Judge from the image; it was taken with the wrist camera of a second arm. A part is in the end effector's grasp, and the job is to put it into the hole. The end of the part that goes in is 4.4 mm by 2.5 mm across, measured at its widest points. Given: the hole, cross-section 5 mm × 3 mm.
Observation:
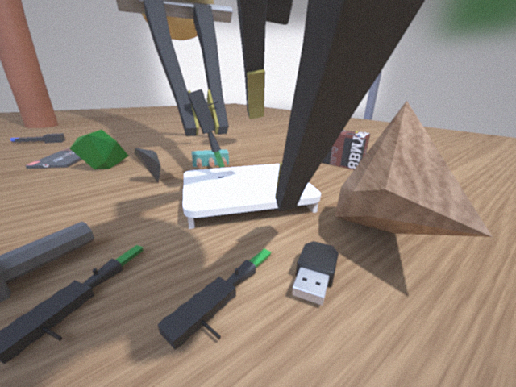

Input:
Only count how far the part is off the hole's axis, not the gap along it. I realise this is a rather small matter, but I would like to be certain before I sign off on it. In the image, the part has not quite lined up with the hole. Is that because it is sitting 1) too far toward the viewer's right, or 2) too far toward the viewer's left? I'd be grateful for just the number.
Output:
1
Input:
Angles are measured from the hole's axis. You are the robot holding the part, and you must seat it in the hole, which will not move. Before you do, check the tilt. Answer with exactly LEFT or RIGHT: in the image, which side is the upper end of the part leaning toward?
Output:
LEFT
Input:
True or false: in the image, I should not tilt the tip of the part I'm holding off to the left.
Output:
False
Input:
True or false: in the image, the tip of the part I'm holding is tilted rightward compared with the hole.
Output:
True
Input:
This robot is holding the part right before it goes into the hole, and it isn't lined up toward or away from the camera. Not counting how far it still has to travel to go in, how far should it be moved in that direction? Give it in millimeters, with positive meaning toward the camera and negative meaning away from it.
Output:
+4.6 mm
